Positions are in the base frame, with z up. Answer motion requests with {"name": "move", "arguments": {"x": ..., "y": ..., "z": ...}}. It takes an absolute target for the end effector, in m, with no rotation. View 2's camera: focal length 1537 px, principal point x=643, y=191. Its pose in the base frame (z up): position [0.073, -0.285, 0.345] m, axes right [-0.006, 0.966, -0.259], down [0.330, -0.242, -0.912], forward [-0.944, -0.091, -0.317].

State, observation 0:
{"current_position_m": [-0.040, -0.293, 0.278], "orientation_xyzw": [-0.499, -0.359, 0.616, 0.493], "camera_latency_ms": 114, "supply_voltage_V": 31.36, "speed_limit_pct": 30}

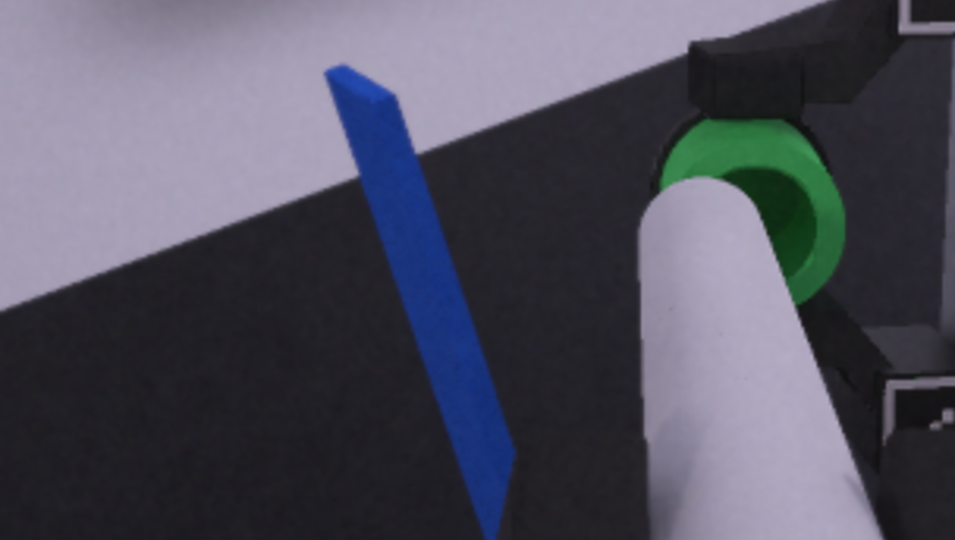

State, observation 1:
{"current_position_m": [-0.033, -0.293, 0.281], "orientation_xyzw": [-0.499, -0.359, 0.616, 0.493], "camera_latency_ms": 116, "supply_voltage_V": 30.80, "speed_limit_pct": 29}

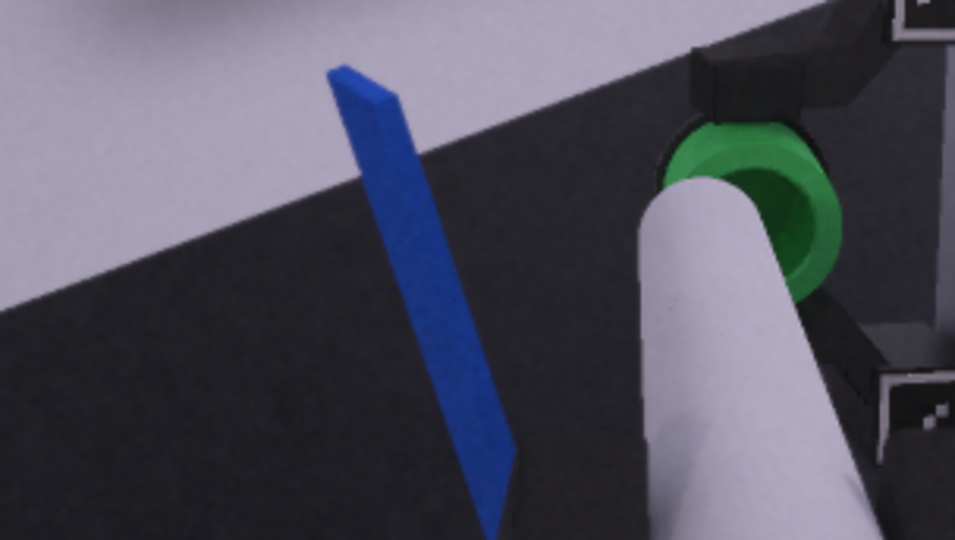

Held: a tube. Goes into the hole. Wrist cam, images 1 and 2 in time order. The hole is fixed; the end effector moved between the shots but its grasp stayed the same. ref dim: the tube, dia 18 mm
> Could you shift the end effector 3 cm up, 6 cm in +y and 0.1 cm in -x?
{"name": "move", "arguments": {"x": -0.034, "y": -0.233, "z": 0.311}}

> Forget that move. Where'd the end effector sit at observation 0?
[-0.040, -0.293, 0.278]

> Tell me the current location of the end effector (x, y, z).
[-0.033, -0.293, 0.281]
